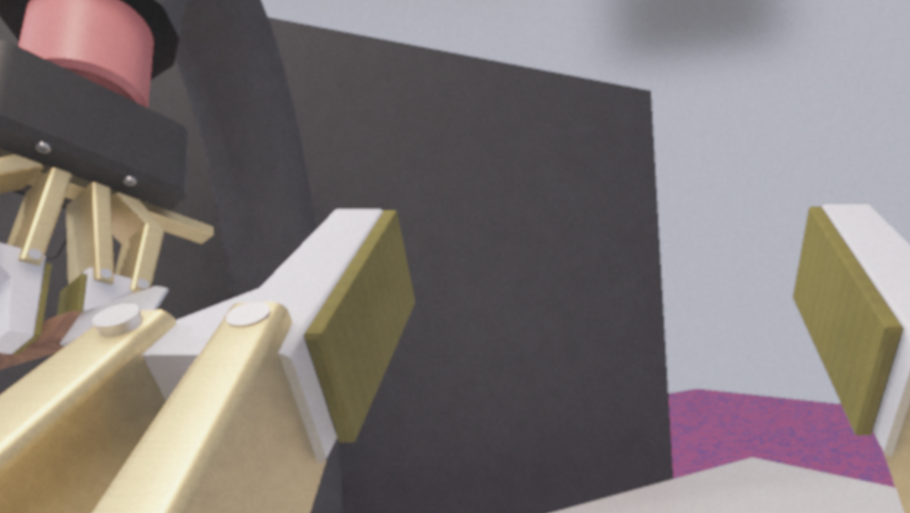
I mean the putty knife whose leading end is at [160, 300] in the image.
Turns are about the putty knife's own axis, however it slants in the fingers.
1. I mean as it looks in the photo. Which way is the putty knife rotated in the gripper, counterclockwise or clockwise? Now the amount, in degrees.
18° clockwise
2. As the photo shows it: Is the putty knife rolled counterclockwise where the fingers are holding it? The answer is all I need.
No
